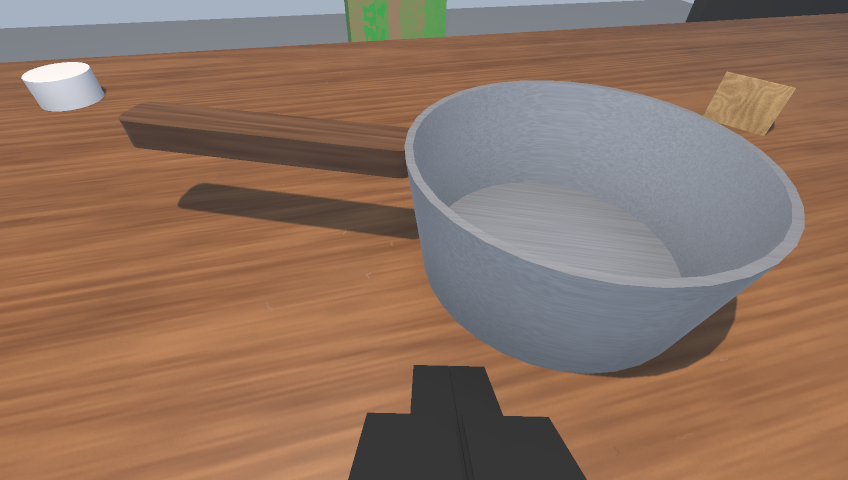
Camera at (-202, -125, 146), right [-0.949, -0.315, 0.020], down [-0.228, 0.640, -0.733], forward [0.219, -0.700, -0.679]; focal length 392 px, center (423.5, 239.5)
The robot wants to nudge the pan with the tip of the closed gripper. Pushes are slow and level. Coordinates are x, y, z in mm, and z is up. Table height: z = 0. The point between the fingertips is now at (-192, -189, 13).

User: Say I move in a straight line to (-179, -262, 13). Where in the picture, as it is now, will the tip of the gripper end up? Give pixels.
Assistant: (462, 248)

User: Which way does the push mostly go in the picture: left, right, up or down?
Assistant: up

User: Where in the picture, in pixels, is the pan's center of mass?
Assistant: (542, 219)

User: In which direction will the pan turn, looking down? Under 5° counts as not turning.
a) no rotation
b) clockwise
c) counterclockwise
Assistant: b

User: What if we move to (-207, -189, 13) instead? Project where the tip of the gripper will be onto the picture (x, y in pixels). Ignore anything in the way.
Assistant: (490, 408)
